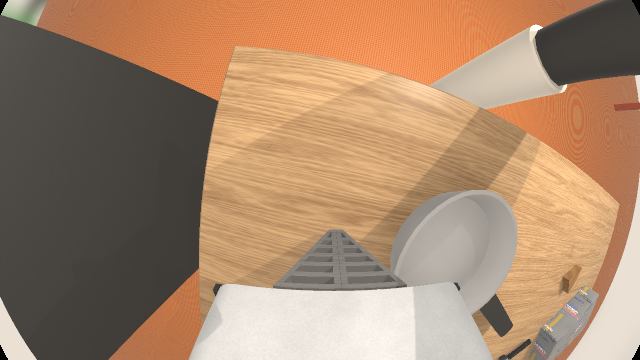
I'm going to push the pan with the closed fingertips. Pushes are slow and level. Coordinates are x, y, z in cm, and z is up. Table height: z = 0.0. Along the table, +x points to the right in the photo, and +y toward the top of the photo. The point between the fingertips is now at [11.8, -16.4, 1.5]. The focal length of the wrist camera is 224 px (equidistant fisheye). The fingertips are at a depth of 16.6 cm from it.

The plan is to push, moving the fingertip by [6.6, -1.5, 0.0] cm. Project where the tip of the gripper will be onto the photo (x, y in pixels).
[415, 249]

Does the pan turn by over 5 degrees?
No
